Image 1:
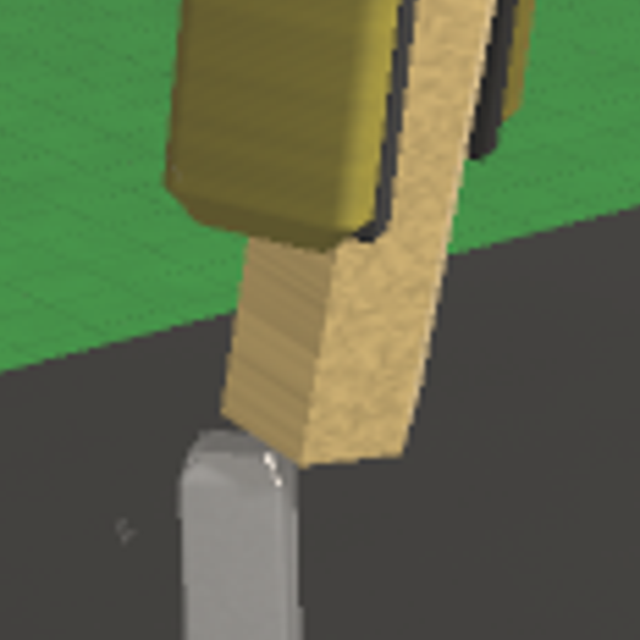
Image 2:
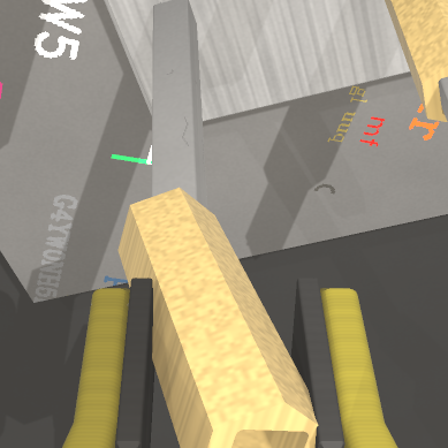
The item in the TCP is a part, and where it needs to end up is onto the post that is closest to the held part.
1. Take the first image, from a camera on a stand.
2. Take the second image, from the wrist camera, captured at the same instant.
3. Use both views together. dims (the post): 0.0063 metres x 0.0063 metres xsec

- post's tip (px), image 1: [236, 442]
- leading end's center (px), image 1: [320, 405]
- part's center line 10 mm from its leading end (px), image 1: [343, 273]
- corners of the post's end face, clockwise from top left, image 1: [200, 426], [284, 427], [273, 459], [188, 458]
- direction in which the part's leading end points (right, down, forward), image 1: [-0.07, 0.73, 0.68]
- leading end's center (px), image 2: [166, 231]
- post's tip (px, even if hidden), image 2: [181, 243]
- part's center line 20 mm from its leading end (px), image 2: [207, 328]
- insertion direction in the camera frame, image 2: [-0.04, -0.65, 0.76]
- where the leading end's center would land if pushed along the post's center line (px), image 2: [166, 217]
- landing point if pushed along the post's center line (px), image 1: [321, 441]

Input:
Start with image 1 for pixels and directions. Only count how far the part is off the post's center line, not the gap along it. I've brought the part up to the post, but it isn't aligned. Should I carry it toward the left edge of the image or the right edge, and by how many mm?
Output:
The left edge, 5.1 mm

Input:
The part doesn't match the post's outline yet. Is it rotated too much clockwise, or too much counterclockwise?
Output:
It's rotated too much clockwise.

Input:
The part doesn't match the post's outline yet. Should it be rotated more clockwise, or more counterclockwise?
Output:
It should be rotated more counterclockwise.

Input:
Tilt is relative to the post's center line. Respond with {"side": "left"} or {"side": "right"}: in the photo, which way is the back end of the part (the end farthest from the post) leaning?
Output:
{"side": "right"}

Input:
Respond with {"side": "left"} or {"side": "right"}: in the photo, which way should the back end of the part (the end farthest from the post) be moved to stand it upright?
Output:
{"side": "left"}

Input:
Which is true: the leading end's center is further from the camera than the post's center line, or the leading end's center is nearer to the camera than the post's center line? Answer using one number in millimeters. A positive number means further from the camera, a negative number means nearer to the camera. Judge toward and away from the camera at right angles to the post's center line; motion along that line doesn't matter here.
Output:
-0.3

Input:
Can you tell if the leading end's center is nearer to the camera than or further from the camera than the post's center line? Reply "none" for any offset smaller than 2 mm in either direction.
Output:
none

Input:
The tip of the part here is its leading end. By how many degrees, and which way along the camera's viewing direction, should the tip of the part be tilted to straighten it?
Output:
17.6° toward the camera

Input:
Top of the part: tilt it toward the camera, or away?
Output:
Away

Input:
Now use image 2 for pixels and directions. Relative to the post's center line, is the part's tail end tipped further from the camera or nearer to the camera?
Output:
nearer

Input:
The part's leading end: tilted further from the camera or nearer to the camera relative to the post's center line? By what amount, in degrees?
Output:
15.4° further

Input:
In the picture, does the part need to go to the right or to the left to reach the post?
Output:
It needs to go to the right.
